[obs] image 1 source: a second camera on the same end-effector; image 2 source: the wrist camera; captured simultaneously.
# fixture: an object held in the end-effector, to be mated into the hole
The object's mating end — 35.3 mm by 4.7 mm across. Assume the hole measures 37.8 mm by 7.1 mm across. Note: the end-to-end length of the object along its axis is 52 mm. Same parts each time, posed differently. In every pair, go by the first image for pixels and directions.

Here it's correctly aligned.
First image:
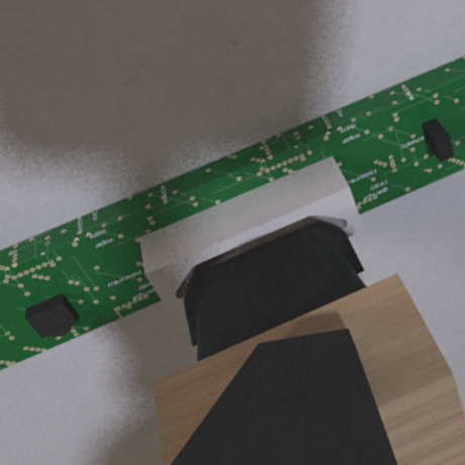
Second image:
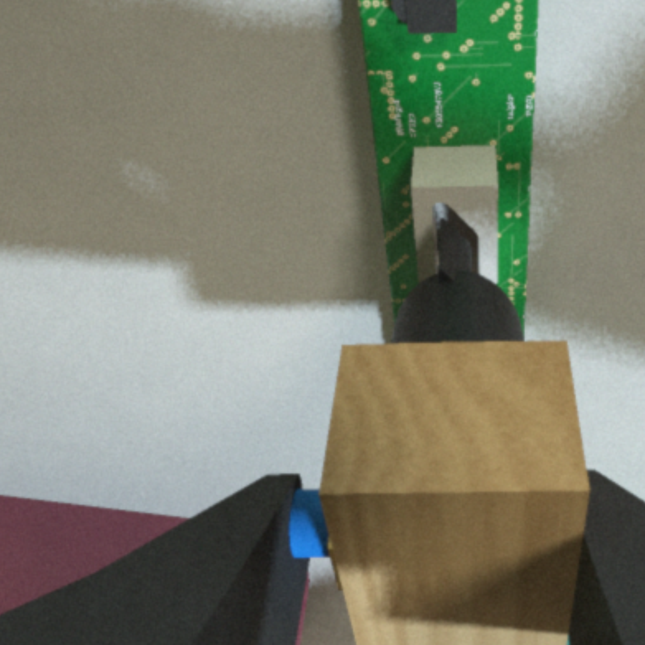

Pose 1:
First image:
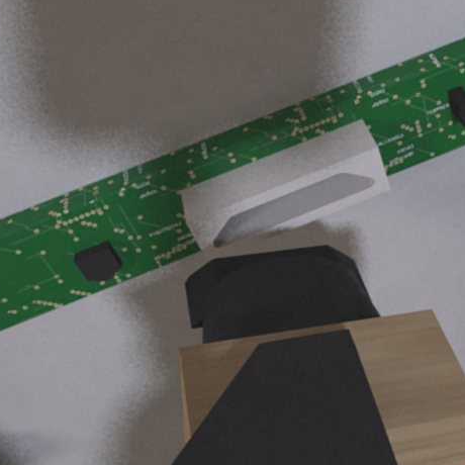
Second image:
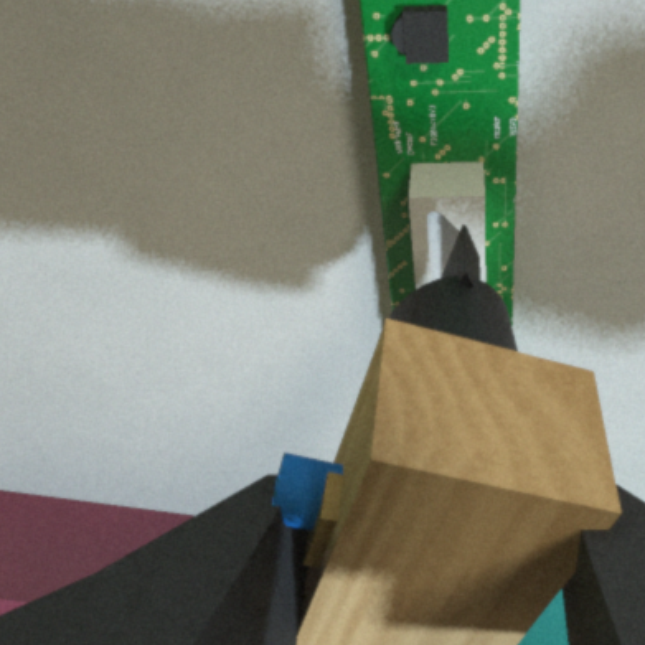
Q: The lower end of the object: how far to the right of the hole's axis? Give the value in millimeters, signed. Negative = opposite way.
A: -7.6

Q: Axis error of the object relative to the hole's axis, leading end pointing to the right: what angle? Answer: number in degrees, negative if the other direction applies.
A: 0

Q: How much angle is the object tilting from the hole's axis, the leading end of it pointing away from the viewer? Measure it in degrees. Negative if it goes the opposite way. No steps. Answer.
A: 0
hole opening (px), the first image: [291, 205]
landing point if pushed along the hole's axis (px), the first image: [260, 222]
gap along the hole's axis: 12.0 mm

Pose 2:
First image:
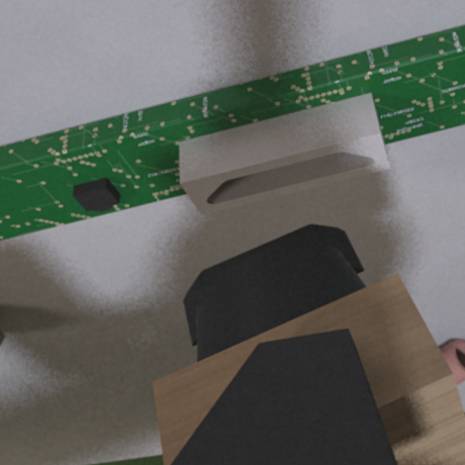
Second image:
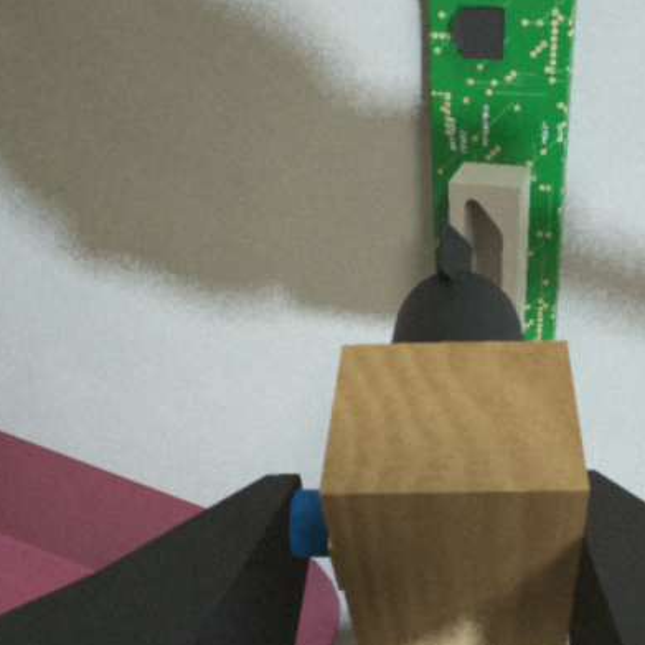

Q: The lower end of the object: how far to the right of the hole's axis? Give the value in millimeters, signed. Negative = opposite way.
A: -7.4

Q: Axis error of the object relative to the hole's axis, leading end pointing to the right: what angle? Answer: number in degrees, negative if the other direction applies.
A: -10

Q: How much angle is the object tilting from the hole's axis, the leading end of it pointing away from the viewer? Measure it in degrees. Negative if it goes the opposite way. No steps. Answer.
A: 16
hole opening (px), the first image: [287, 175]
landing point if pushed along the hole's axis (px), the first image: [253, 185]
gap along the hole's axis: 17.3 mm

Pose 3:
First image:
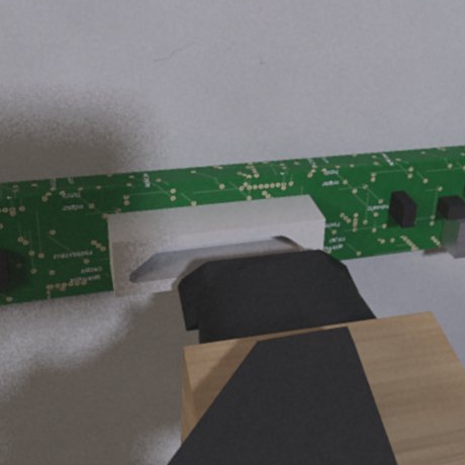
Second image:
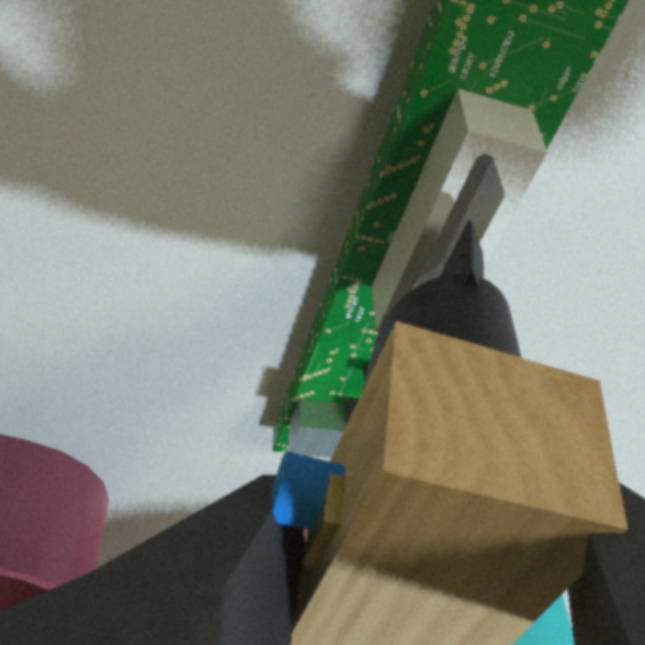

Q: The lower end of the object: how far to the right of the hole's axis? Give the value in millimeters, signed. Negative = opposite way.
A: 7.0

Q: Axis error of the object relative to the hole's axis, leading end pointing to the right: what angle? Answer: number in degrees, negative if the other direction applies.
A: 4

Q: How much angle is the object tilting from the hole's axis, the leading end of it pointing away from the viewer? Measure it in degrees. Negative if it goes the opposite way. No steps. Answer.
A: -8
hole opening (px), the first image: [223, 257]
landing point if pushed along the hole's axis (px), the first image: [258, 252]
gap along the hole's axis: 4.4 mm

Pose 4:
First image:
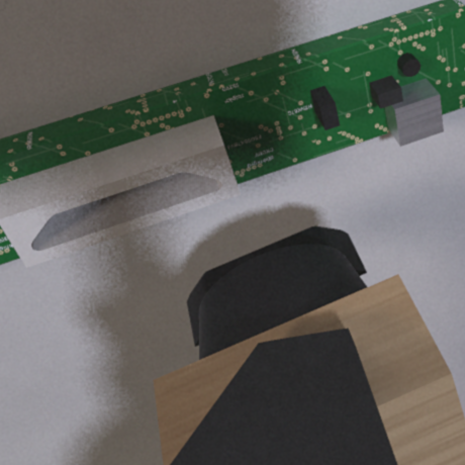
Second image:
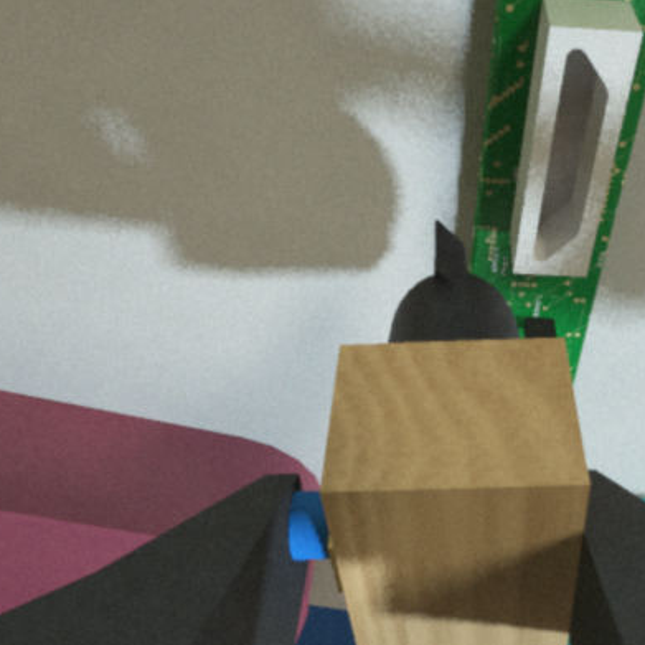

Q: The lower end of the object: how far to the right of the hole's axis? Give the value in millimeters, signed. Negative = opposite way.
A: 23.7

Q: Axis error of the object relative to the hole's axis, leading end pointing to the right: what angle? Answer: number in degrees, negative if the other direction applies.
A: 1

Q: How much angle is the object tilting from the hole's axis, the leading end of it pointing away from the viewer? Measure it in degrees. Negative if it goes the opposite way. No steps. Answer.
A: 1
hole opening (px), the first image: [124, 206]
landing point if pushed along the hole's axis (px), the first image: [254, 230]
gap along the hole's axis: 8.2 mm

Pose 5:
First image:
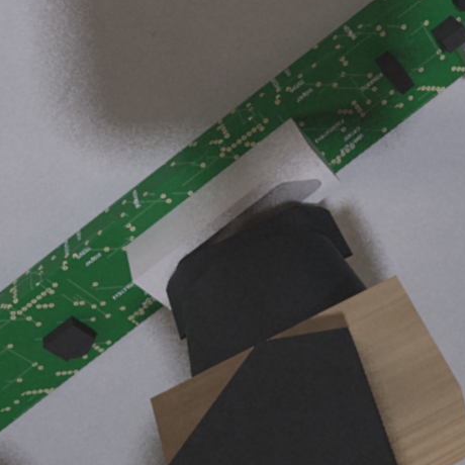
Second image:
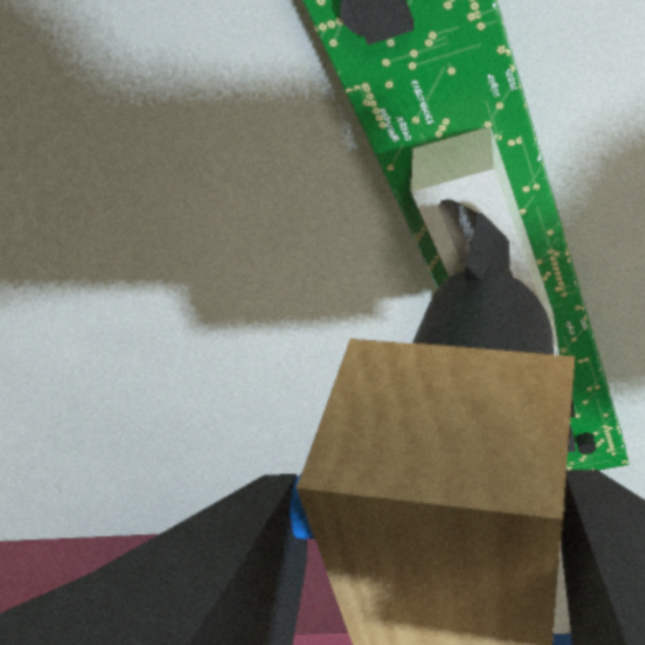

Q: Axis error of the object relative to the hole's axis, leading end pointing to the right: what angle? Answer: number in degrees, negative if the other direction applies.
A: 0

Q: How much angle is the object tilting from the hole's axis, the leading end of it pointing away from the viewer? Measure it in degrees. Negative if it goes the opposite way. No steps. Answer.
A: -10
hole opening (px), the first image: [239, 232]
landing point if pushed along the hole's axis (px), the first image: [239, 230]
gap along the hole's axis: 2.7 mm
